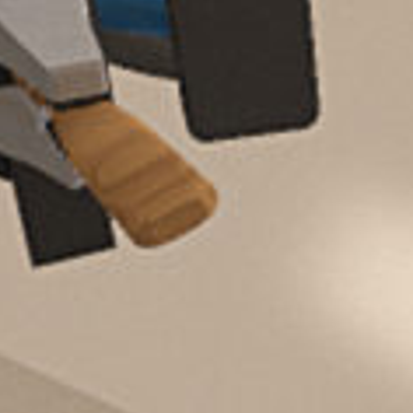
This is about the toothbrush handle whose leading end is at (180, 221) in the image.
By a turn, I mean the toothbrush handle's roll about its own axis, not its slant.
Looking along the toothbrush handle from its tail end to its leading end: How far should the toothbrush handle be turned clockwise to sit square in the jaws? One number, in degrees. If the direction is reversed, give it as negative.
-17
